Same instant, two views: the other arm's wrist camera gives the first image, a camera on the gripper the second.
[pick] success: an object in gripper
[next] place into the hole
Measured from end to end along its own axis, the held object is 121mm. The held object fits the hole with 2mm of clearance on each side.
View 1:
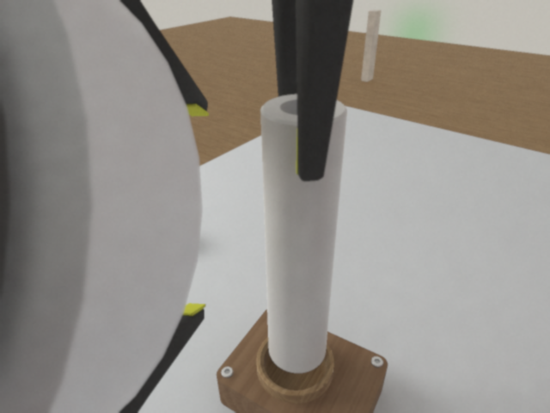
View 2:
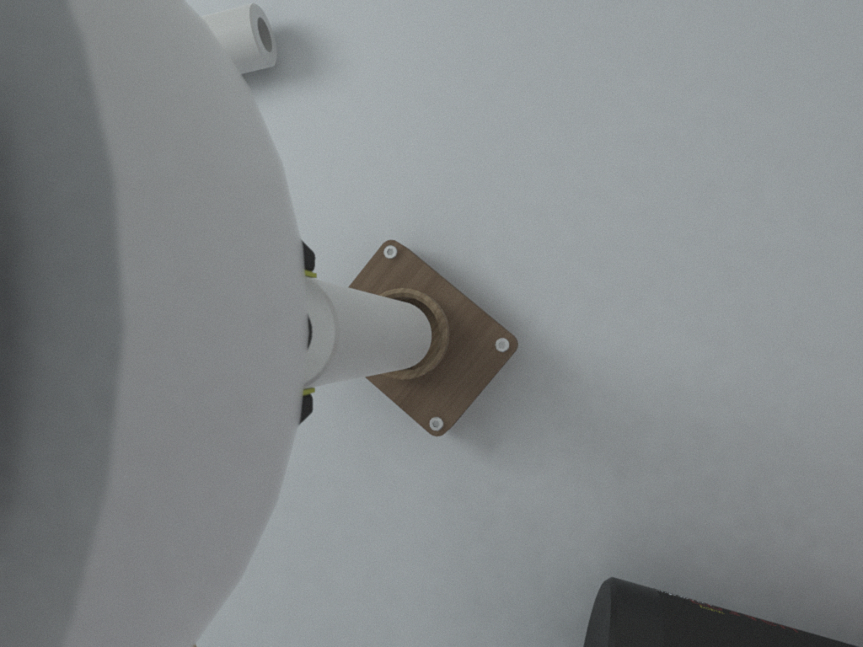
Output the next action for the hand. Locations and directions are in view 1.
It's lined up and straight, so guide it straight in.
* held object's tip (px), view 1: (297, 347)
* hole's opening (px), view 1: (295, 358)
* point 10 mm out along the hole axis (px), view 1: (295, 346)
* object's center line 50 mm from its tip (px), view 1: (299, 271)
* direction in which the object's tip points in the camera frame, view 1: [0.01, 0.83, 0.55]
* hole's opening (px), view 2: (401, 333)
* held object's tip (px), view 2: (398, 335)
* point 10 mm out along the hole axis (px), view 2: (396, 333)
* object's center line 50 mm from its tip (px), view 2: (364, 334)
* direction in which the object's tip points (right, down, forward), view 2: [0.18, 0.02, 0.98]
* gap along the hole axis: 10 mm
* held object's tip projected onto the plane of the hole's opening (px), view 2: (403, 335)
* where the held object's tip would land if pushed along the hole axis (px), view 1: (296, 359)
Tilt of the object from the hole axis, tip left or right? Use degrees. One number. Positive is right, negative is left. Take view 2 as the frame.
0
